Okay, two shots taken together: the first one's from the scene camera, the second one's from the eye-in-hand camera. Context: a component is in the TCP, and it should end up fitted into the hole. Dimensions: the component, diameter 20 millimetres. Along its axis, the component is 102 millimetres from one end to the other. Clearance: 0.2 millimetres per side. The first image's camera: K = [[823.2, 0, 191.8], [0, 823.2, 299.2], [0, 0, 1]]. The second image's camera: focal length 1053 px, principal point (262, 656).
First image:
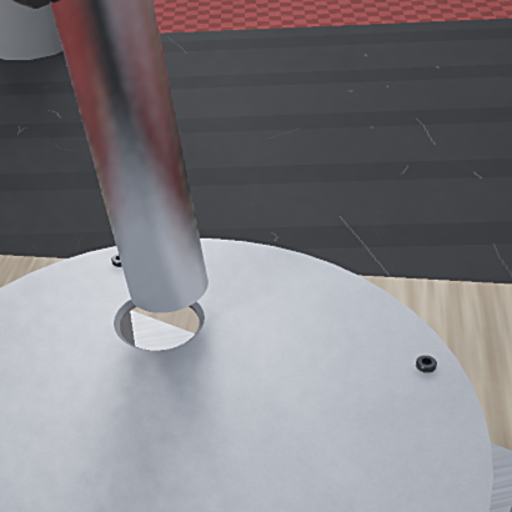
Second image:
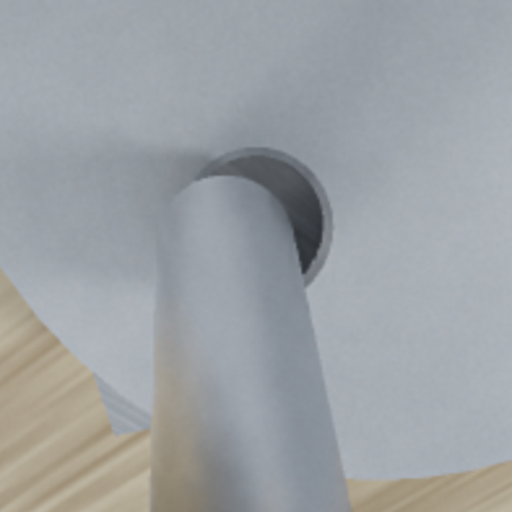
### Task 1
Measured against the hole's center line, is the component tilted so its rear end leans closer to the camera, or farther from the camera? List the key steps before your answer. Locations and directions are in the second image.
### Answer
If it were straight, the component would be seen about 17° from end-on
It's seen about 23° from end-on
Its rear end leans 23 - 17 = 6° farther from the camera, so its tip points closer to the camera
So: farther

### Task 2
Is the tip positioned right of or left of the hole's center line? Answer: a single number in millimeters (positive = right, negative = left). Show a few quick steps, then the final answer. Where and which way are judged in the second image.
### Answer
Tip at (225, 247), hole at (256, 230)
Gap along the axis ≈ 7.5 mm
Pushed straight in, it lands at (226, 231)
Its miss has a component of 30.1 px left
Scale that way ≈ 6.68 px/mm
Offset = 30.1 / 6.68 = 4.5 mm
So: -4.5
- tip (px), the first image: (169, 287)
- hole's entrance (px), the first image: (159, 319)
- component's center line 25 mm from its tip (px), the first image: (149, 202)
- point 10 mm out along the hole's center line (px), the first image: (155, 288)
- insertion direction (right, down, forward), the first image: [0.06, 0.77, 0.64]
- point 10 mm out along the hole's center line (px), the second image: (256, 251)
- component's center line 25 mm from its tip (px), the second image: (232, 327)
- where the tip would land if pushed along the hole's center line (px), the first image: (171, 310)

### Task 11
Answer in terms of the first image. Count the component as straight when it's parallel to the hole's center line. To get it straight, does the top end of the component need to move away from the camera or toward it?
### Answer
Toward
